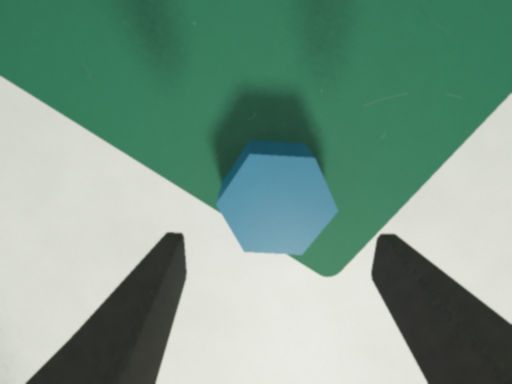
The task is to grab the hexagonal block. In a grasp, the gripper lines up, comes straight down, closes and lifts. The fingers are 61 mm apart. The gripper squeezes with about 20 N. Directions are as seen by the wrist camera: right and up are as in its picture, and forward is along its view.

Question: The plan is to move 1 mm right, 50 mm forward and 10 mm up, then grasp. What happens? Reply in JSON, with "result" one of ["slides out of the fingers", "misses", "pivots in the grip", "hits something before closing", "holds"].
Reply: {"result": "holds"}

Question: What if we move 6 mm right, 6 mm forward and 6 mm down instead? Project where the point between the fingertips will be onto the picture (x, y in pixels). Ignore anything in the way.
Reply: (297, 270)

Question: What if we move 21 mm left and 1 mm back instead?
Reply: (214, 255)
